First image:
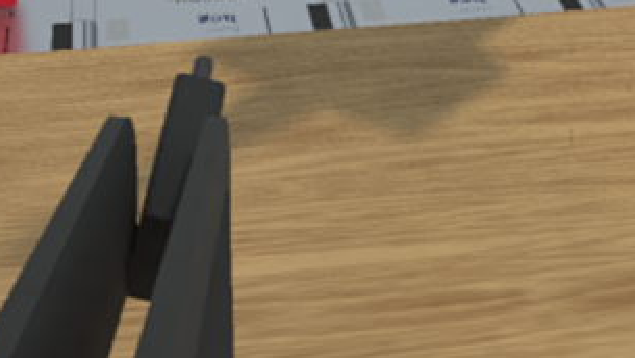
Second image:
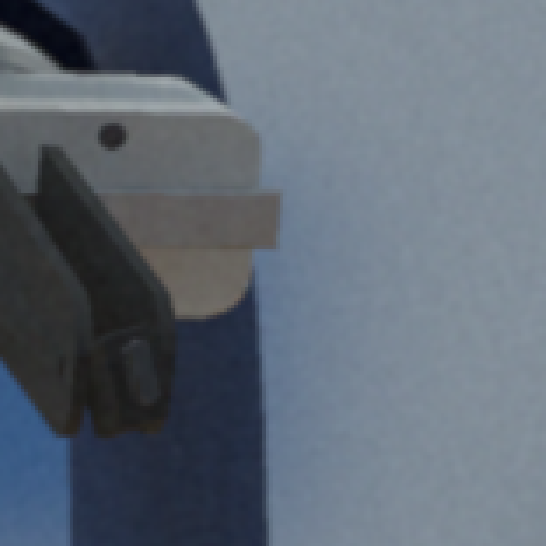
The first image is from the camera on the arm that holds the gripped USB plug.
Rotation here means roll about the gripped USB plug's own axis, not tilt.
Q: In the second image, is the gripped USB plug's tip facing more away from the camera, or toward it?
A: Toward
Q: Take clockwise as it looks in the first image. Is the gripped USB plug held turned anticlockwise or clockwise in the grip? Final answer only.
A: Clockwise
